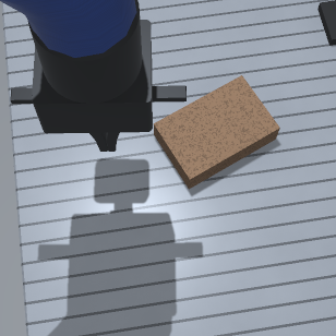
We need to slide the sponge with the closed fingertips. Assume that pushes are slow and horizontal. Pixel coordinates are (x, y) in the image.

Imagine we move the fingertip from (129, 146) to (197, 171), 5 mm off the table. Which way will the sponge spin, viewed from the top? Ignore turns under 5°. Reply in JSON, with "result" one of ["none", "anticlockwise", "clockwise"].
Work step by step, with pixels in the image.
In the image, it goes mostly right.
The center of mass is at (215, 131).
The push's line passes below the center of mass.
Pushing right, below the center of mass, turns it counterclockwise.
Answer: {"result": "anticlockwise"}
